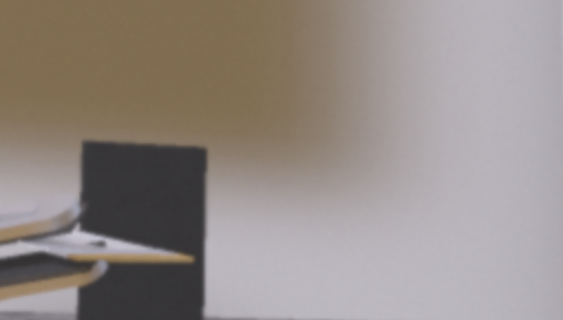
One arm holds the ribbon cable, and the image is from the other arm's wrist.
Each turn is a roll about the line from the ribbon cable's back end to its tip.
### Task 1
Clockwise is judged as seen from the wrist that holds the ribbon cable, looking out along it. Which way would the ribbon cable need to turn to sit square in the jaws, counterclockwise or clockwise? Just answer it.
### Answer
clockwise
